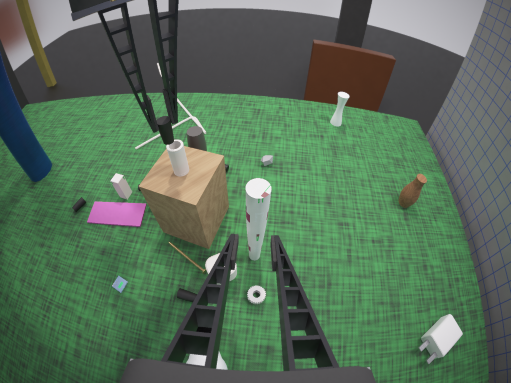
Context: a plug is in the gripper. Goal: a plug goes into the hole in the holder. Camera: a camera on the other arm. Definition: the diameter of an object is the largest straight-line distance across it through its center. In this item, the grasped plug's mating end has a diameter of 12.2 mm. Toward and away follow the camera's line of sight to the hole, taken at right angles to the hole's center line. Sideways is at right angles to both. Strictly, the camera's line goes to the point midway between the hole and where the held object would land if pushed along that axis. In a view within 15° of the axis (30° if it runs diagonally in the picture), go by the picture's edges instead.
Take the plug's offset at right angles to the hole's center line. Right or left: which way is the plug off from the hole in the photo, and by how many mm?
Left, 4.5 mm
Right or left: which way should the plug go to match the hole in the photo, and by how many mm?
Right, 4.5 mm
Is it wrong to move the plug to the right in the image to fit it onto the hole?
No
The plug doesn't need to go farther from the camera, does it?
Yes, it does.
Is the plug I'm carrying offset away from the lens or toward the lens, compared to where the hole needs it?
It's offset toward the lens.
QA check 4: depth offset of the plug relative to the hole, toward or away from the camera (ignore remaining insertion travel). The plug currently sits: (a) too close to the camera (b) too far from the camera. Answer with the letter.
a
